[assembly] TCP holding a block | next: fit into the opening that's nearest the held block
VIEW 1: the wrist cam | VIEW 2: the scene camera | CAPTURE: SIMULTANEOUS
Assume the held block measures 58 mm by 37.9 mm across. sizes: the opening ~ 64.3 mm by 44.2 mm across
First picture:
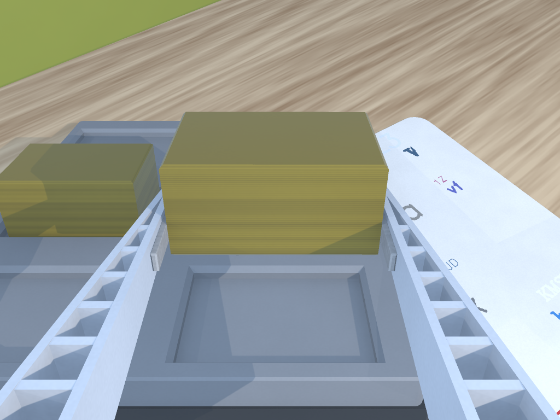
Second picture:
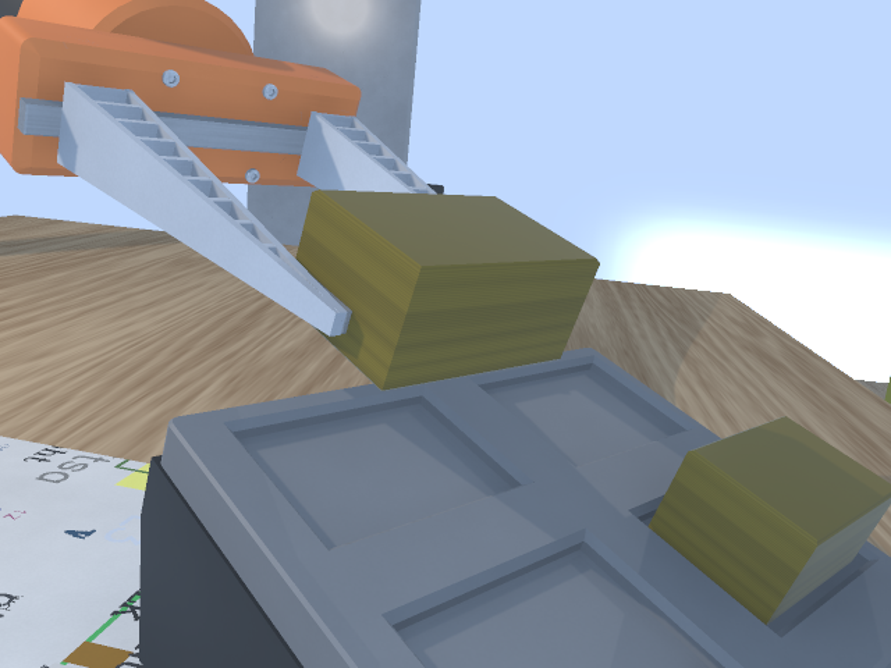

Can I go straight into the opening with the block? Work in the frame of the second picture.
Yes. It's lined up and straight, so guide it straight in.

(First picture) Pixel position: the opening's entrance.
(275, 308)

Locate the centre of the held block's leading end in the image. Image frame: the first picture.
(275, 219)

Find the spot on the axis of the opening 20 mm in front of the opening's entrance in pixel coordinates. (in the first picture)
(275, 263)

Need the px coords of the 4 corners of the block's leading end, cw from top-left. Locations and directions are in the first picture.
(193, 191), (357, 191), (373, 255), (175, 254)

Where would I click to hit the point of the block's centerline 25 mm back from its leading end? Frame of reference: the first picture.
(274, 147)

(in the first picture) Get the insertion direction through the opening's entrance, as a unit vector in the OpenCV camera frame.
[0.00, 0.85, 0.53]

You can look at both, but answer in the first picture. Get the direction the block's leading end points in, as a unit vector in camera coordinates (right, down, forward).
[0.00, 0.85, 0.53]

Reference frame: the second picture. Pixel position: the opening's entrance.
(385, 453)

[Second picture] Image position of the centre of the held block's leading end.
(427, 334)

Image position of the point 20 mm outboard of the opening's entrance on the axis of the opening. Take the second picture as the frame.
(406, 389)

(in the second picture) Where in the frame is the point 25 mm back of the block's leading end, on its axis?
(459, 240)

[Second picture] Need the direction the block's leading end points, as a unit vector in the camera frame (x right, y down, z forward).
[-0.30, 0.86, 0.42]

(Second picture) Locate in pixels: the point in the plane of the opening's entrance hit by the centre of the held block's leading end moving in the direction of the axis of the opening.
(387, 455)

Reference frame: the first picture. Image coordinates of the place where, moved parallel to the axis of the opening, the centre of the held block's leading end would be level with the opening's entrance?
(275, 307)
